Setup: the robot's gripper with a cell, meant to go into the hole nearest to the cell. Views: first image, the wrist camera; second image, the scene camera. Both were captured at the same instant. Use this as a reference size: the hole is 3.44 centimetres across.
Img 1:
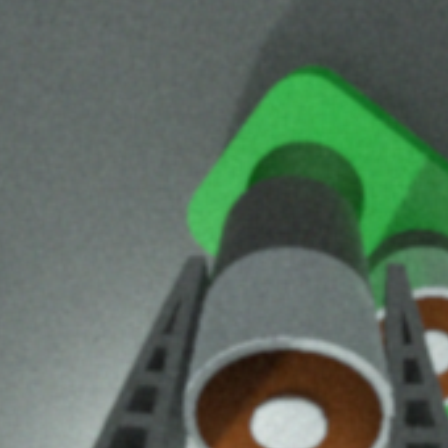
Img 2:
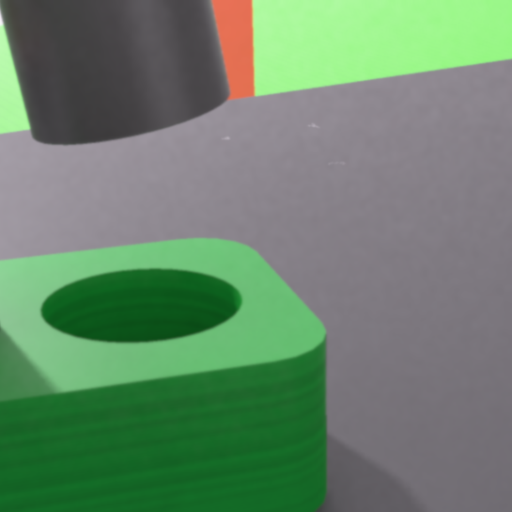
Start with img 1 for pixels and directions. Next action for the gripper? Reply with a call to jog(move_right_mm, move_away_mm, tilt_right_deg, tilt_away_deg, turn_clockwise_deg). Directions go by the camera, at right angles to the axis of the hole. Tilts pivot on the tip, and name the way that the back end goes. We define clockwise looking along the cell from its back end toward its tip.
jog(0.1, 0.0, -8, -6, 0)

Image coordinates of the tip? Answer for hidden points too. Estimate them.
(291, 239)

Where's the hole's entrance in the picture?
(304, 200)

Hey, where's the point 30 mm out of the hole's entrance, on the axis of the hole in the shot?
(293, 235)

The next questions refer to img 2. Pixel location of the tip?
(131, 115)

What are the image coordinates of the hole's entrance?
(142, 303)

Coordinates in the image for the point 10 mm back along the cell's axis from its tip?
(118, 54)

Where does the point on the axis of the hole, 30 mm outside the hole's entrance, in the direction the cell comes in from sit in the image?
(132, 131)

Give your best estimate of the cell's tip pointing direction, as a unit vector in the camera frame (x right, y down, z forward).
[0.19, 0.92, 0.33]

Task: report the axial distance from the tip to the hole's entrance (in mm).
32.8

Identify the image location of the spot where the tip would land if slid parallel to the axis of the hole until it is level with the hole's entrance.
(142, 302)

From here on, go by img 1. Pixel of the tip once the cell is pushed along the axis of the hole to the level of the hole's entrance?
(303, 200)
